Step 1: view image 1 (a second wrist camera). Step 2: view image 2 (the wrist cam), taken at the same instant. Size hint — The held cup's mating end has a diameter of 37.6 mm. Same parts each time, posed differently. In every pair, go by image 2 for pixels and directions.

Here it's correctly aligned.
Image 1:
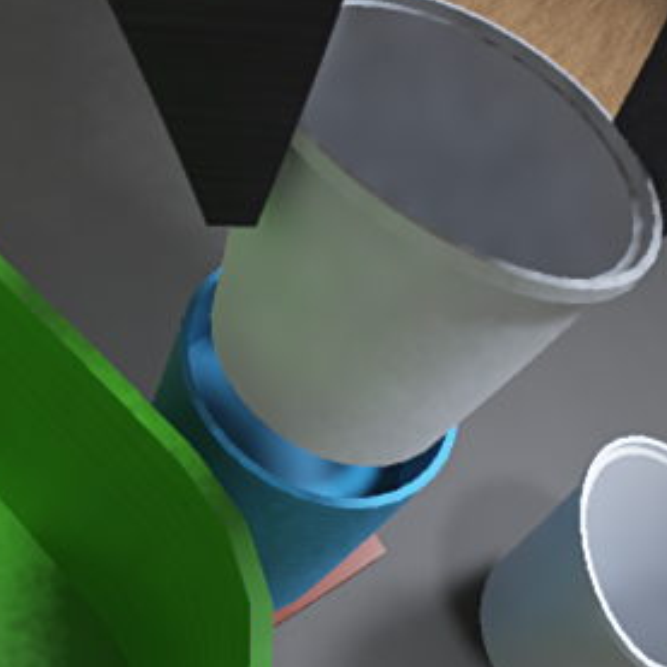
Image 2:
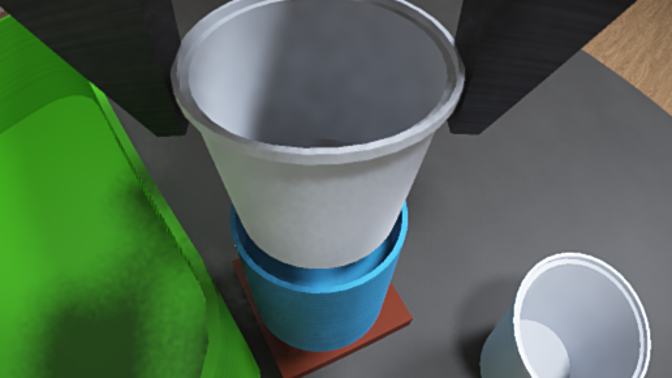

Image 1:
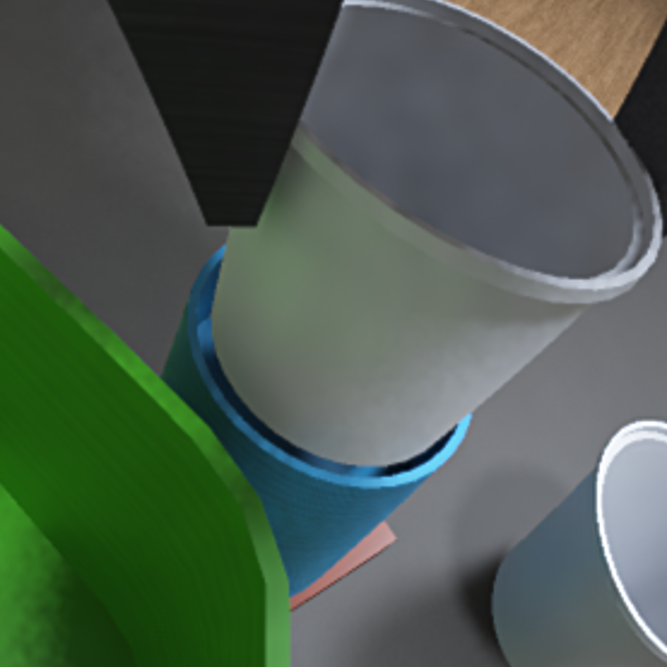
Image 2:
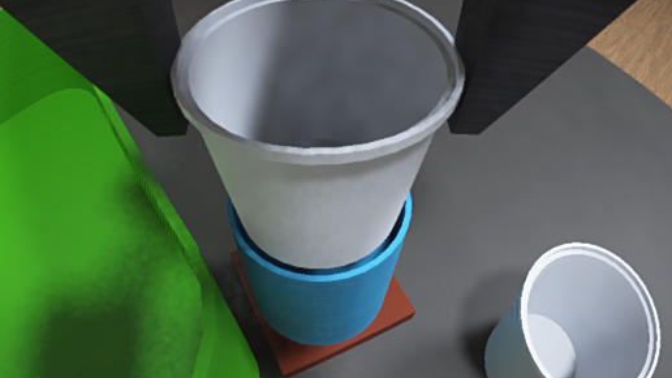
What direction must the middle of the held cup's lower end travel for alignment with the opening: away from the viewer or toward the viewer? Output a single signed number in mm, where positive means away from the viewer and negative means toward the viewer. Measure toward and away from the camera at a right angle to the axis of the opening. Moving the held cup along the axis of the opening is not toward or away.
0.6
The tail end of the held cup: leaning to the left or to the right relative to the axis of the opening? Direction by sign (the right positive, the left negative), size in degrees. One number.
0
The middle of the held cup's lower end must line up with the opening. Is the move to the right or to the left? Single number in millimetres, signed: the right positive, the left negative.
0.1
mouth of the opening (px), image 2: (319, 196)
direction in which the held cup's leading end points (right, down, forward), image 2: [0.00, 0.53, 0.85]

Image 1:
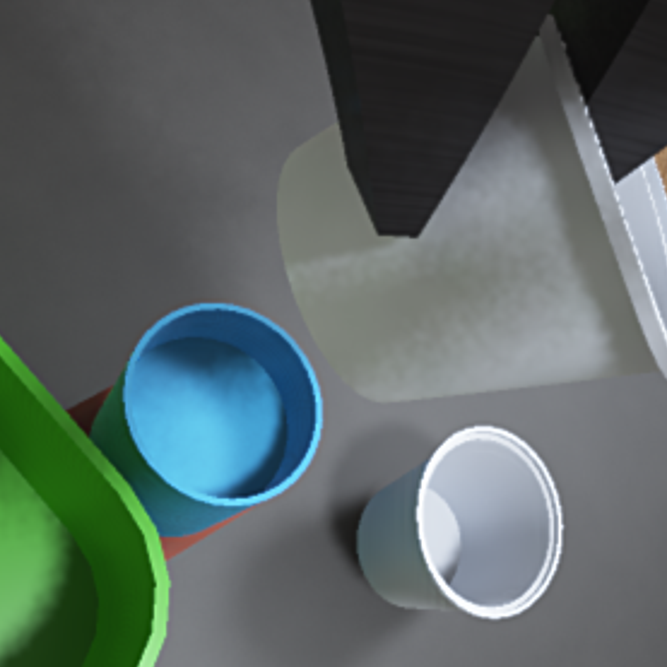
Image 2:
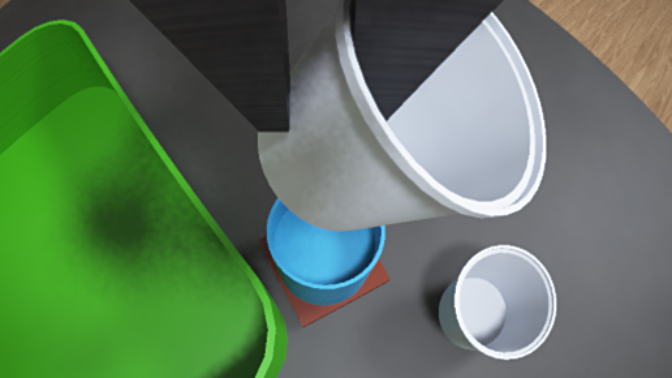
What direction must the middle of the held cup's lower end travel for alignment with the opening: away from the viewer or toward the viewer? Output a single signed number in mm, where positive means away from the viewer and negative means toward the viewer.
0.0
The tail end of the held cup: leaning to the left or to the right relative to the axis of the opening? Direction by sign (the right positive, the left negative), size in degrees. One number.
30
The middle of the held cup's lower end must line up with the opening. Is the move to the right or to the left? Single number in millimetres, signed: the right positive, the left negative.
0.0
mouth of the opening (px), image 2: (326, 229)
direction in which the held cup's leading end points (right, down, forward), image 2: [-0.50, 0.18, 0.84]

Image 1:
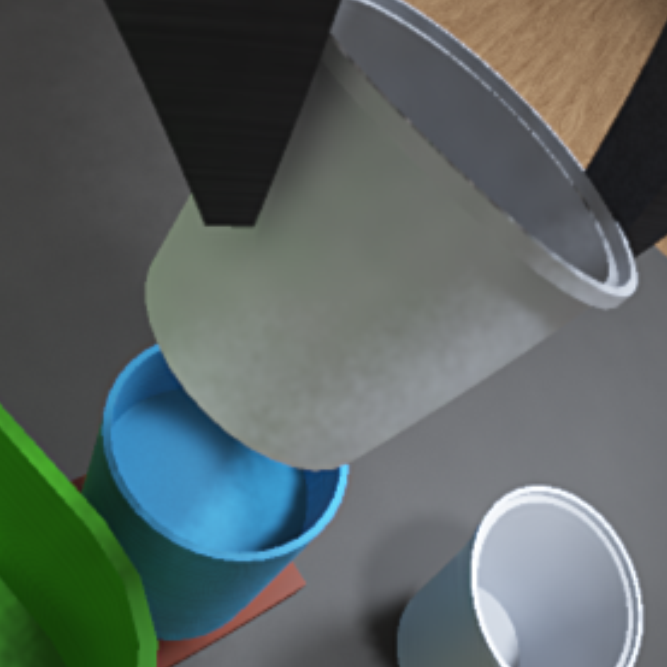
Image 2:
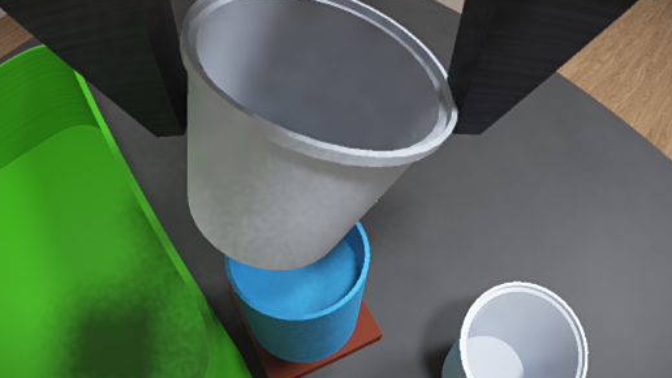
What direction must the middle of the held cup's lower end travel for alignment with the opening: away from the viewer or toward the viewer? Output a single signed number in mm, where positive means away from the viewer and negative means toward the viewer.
3.5
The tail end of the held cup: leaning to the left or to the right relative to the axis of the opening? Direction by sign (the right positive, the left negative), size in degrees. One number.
19
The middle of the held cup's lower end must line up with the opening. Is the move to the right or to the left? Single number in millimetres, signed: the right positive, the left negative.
5.3
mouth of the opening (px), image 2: (296, 251)
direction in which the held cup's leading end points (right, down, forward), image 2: [-0.32, 0.53, 0.78]
